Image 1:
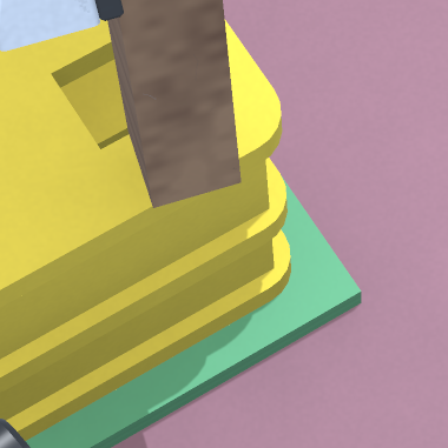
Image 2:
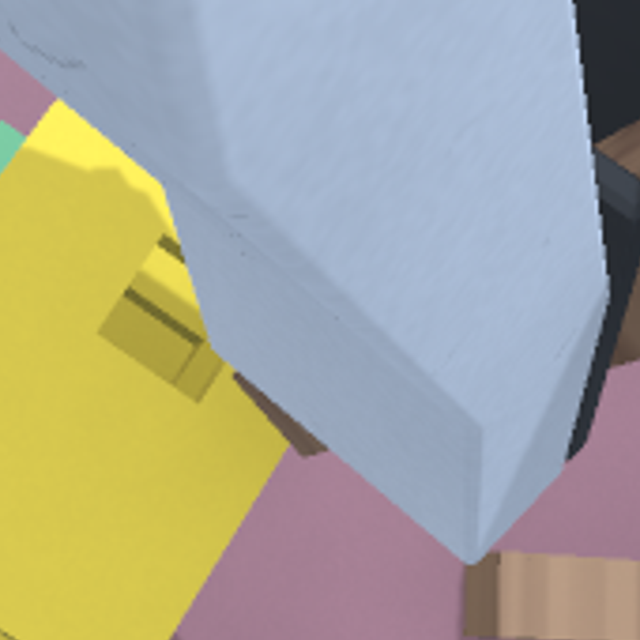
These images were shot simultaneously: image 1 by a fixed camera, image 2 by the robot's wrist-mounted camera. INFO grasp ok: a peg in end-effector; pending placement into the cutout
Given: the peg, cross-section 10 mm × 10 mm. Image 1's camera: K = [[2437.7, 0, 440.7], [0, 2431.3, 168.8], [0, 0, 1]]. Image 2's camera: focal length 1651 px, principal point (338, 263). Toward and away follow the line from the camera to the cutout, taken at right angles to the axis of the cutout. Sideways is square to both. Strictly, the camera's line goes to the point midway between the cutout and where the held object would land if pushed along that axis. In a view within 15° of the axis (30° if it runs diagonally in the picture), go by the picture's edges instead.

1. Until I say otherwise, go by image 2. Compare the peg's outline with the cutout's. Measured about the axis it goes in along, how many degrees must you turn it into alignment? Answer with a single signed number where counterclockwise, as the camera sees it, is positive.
+14 degrees

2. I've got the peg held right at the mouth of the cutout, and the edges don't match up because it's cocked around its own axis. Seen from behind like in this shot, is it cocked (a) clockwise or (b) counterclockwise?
a

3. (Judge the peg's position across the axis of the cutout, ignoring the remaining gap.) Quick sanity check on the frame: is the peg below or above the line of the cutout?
Below

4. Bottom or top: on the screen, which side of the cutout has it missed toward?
bottom

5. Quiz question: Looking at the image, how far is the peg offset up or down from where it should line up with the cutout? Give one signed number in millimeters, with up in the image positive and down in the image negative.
-10.4 mm

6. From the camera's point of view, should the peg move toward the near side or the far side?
Toward the near side.
